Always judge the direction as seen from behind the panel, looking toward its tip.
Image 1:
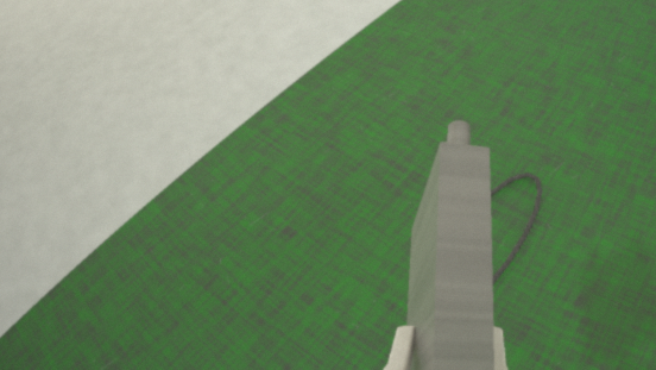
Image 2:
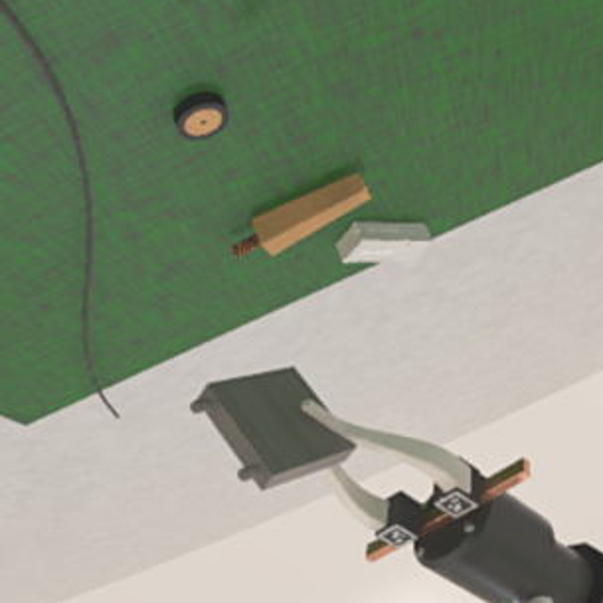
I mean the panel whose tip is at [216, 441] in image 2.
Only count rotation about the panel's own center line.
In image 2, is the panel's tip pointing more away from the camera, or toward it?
Toward

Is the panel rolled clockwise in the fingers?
Yes
